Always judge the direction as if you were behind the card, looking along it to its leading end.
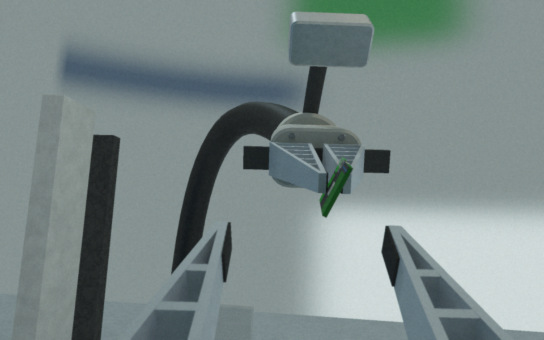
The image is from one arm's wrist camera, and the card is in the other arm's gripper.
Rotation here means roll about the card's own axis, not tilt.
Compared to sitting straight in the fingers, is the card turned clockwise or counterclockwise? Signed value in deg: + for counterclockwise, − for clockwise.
+25
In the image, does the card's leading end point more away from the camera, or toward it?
toward
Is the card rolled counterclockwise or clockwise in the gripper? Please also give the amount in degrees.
counterclockwise, 25°
